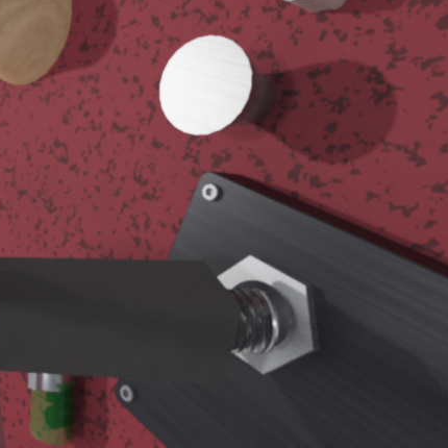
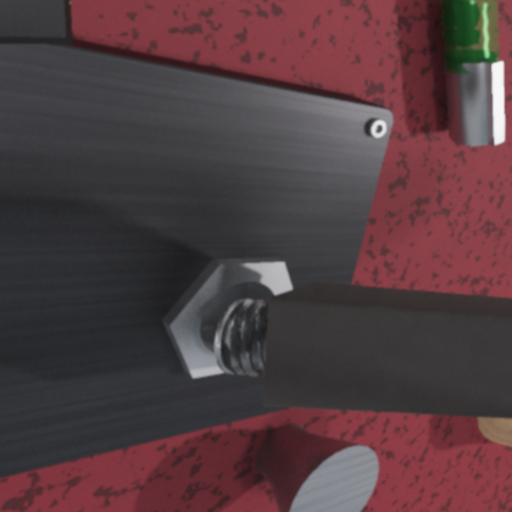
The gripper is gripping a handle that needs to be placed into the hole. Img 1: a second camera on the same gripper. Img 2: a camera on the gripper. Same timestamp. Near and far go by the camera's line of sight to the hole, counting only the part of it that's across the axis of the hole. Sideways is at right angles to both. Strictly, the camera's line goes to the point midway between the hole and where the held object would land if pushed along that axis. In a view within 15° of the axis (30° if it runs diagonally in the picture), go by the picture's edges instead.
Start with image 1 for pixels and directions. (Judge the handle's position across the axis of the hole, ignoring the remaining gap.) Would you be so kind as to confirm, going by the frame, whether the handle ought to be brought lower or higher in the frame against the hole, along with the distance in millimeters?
Higher, 1.9 mm
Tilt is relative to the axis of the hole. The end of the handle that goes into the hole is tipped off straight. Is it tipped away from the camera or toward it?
toward
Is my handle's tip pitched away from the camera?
No.
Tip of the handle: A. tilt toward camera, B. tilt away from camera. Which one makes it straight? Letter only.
B
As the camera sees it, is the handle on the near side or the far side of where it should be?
the near side
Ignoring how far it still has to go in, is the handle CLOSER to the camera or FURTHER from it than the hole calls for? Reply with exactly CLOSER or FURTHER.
CLOSER
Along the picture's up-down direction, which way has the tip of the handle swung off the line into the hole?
Downward
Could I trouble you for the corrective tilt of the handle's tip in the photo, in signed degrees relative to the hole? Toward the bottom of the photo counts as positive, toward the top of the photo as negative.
-9°
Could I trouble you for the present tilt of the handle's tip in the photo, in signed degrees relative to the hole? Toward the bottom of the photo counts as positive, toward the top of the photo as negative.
+9°
